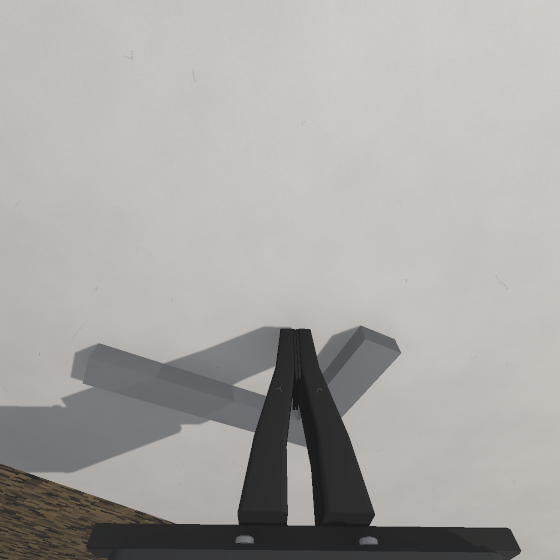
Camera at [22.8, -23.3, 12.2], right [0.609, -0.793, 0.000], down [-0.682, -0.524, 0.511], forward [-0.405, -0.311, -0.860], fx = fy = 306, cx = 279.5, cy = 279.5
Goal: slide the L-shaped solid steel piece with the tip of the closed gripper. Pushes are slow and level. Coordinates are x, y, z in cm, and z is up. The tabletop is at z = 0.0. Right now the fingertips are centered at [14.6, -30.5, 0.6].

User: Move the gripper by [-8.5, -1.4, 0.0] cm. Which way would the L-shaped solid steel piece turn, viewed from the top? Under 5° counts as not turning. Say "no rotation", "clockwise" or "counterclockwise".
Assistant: no rotation
